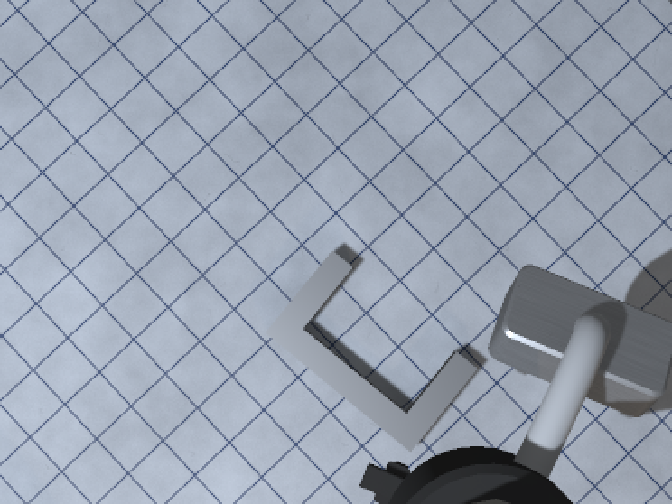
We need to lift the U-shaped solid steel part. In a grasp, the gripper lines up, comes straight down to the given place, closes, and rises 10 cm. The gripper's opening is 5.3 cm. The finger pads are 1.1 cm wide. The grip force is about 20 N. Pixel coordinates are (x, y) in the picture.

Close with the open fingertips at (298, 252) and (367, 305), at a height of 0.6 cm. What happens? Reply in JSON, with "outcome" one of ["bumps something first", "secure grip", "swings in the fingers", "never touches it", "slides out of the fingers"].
{"outcome": "secure grip"}
